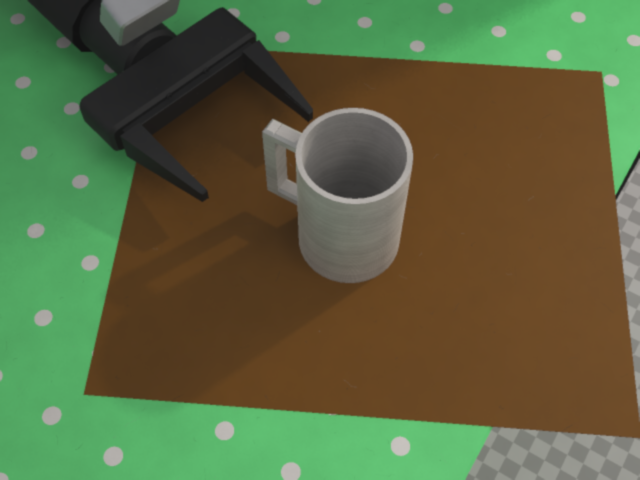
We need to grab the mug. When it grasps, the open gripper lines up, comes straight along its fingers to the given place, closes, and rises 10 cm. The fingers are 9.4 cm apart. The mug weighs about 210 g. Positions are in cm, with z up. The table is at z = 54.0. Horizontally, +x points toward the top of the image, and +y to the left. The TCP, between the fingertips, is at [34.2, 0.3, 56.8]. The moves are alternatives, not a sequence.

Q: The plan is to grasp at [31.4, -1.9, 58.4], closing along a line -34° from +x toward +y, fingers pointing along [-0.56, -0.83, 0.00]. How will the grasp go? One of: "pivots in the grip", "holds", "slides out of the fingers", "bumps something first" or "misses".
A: holds

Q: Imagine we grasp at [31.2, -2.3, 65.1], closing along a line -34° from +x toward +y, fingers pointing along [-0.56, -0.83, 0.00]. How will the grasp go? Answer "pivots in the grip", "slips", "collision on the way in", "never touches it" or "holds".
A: never touches it

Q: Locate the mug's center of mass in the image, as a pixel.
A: [342, 200]

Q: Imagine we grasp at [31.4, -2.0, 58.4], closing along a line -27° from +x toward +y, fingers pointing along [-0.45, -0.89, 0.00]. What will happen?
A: It's held firmly, and lifts cleanly.

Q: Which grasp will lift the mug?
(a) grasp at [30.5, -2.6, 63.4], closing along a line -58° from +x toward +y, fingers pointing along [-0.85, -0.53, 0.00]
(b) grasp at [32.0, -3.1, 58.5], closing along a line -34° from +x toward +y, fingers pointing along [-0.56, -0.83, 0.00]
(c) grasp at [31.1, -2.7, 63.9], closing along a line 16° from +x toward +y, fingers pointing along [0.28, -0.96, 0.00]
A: (b)

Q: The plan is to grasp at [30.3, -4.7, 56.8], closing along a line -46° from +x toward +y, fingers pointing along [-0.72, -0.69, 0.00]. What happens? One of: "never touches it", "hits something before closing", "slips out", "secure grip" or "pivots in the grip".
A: secure grip

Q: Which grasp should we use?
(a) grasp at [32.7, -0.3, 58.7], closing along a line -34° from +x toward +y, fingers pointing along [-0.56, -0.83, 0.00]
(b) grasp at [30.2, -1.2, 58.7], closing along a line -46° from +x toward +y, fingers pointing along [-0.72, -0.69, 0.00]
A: (b)

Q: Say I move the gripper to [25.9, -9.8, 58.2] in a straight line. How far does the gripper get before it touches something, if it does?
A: About 9.2 cm

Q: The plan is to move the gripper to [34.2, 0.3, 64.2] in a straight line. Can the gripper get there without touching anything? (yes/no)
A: yes
